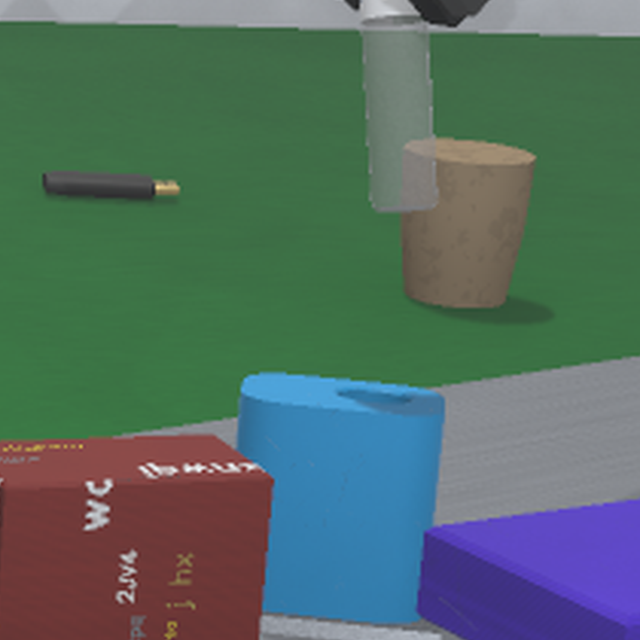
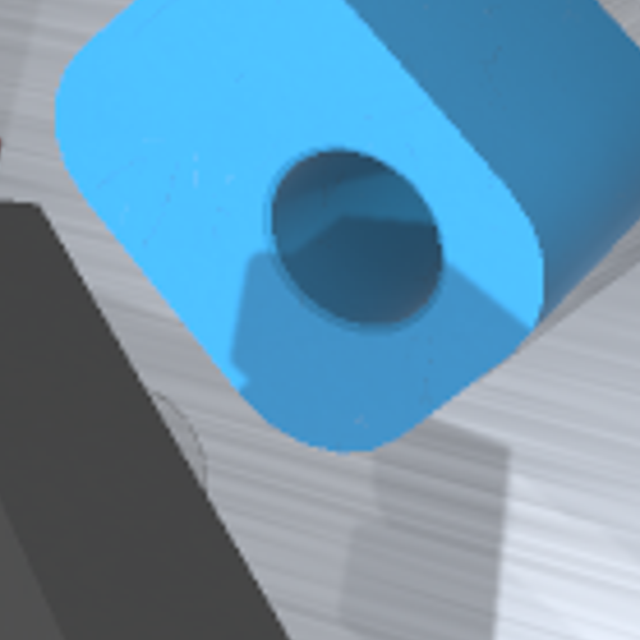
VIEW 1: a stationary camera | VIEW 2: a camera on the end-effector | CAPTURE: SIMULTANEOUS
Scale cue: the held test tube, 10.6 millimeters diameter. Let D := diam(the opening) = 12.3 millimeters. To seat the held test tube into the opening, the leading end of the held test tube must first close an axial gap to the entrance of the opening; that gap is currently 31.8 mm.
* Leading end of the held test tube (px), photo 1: (404, 208)
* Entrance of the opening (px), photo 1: (373, 395)
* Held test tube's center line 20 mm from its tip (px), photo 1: (397, 84)
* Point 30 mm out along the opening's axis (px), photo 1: (391, 214)
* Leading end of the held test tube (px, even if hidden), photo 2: (131, 467)
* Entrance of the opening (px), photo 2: (352, 239)
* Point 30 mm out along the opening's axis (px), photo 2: (181, 384)
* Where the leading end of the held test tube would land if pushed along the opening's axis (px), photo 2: (316, 305)
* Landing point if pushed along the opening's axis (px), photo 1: (385, 402)
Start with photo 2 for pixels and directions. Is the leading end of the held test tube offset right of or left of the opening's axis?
Left
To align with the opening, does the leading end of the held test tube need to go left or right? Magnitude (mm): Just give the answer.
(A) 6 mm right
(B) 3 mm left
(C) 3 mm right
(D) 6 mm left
C
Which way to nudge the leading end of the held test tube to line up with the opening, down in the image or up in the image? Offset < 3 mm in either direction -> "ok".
Up
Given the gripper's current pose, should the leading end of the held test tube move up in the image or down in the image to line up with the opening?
Up
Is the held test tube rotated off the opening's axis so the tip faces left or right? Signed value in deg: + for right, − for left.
-2
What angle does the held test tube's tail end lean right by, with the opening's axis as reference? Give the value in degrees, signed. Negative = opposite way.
2
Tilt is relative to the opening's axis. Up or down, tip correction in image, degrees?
Up 15°
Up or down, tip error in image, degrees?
Down 15°
